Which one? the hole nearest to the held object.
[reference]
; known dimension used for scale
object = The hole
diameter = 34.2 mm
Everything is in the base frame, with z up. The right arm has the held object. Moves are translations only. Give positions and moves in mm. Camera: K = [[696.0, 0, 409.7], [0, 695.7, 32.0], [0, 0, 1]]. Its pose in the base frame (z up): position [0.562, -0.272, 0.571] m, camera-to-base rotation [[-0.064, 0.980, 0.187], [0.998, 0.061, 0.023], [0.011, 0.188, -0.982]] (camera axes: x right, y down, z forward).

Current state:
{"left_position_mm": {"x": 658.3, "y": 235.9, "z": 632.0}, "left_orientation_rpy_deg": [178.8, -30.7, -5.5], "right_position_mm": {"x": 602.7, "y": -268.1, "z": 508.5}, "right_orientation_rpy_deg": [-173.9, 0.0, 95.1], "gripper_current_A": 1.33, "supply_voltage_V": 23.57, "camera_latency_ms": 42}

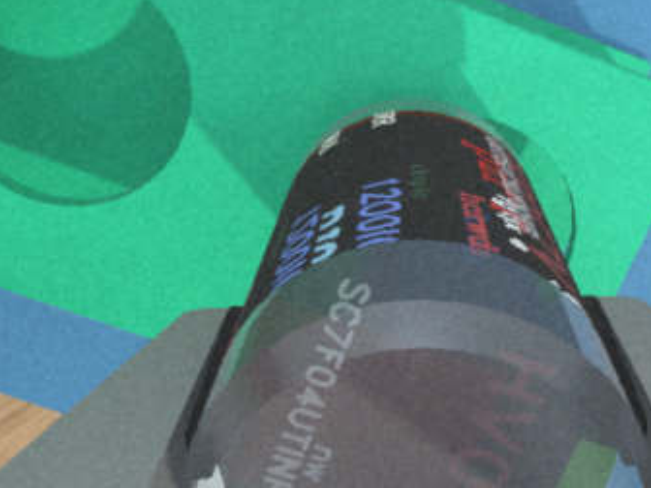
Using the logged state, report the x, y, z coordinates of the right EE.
{"x": 602.7, "y": -268.1, "z": 508.5}
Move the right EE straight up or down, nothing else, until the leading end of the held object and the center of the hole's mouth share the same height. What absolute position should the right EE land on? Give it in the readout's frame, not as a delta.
{"x": 602.7, "y": -268.1, "z": 506.1}
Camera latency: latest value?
42 ms
